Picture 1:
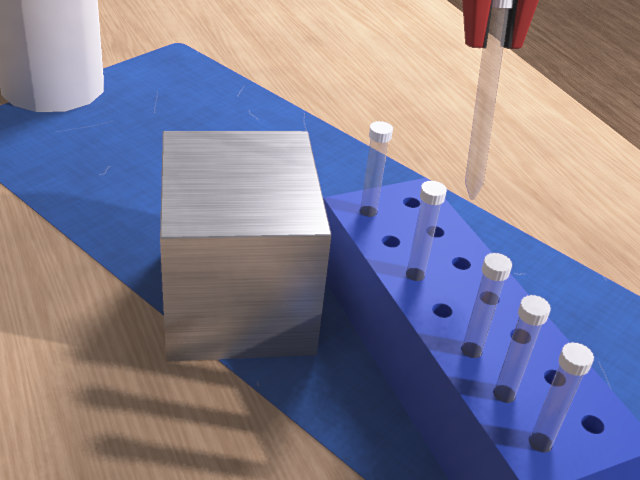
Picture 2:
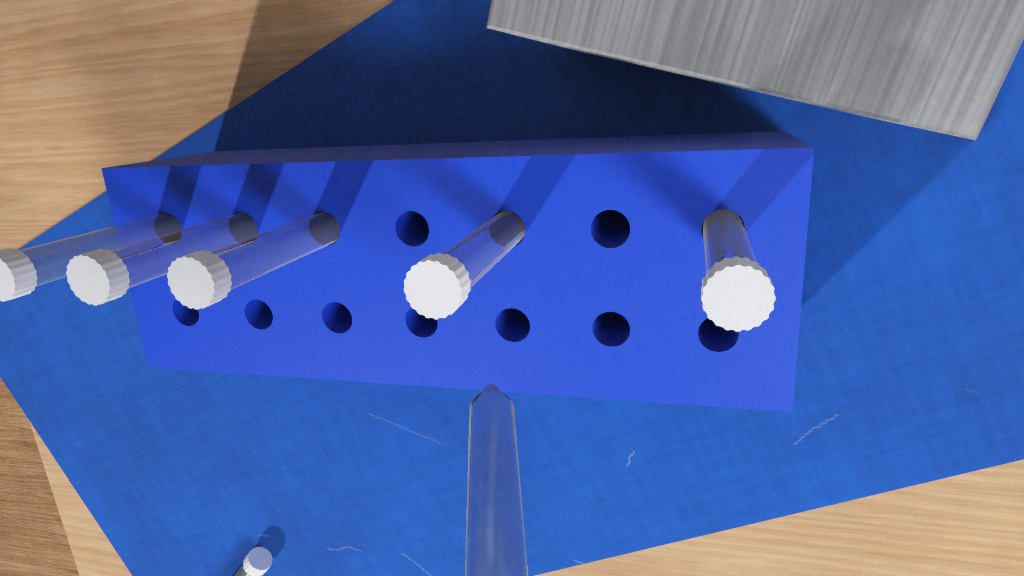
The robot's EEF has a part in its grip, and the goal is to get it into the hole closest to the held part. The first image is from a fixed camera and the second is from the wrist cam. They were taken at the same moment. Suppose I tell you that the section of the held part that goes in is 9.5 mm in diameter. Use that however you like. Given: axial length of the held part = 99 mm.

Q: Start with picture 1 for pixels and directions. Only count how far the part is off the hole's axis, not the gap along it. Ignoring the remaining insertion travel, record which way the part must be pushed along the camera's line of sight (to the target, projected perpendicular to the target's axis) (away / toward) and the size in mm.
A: Toward, 4.3 mm

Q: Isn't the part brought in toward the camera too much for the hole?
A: No

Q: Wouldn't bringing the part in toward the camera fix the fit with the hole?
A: Yes

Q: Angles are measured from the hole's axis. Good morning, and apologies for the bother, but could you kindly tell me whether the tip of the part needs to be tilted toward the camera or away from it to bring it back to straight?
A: Away

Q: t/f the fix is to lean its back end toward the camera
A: true

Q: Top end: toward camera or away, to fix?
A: toward

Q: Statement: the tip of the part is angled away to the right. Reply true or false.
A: true

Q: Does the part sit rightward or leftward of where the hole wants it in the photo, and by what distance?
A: Leftward, 2.8 mm

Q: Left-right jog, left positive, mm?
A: -2.8 mm

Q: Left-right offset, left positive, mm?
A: 2.8 mm
